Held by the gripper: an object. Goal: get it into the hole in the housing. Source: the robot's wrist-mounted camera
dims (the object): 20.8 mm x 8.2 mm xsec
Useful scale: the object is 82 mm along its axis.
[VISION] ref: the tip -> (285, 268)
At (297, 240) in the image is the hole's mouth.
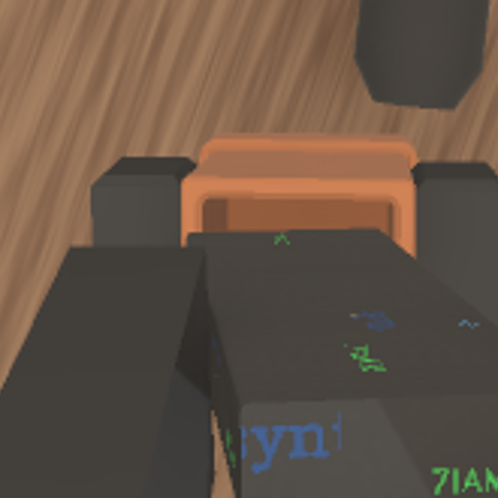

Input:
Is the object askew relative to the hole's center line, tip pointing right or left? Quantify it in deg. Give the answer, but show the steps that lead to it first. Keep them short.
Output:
Tip at (285, 268)
50 mm back along its center line: (345, 360)
If it were straight, that would be at (257, 361)
The difference has a component of 88.4 px right
At about 12.83 px/mm, that's 88.4 / 12.83 = 6.9 mm
Its rear end leans asin(6.9 / 50) = 8° that way, so its tip points left
Final answer: 8 degrees left
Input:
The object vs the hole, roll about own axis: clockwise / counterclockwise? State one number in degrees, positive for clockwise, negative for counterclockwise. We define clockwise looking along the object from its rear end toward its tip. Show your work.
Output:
Across its tip, its midline runs from (186, 271) to (381, 265)
Matched to the hole, that would run from (186, 269) to (381, 268)
So it's rolled about 1° counterclockwise
Final answer: -1
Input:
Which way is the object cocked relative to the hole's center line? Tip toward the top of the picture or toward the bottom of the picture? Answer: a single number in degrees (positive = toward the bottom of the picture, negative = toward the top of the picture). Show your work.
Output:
Tip at (285, 268)
50 mm back along its center line: (345, 360)
If it were straight, that would be at (257, 361)
The difference has a component of 0.6 px toward the bottom of the picture
At about 12.58 px/mm, that's 0.6 / 12.58 = 0.0 mm
Its rear end leans asin(0.0 / 50) = 0° that way
Final answer: 0
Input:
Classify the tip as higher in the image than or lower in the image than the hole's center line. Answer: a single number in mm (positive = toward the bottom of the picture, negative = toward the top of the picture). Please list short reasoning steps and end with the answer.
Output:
Tip at (285, 268), hole at (297, 240)
Gap along the axis ≈ 13.5 mm
Pushed straight in, it lands at (290, 251)
Its miss has a component of 10.8 px toward the bottom of the picture
Scale that way ≈ 8.71 px/mm
Offset = 10.8 / 8.71 = 1.2 mm
Final answer: +1.2
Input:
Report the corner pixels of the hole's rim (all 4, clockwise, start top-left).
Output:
(201, 198), (394, 201), (393, 282), (201, 279)
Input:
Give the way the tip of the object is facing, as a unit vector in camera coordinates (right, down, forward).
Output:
[-0.14, -0.17, 0.97]
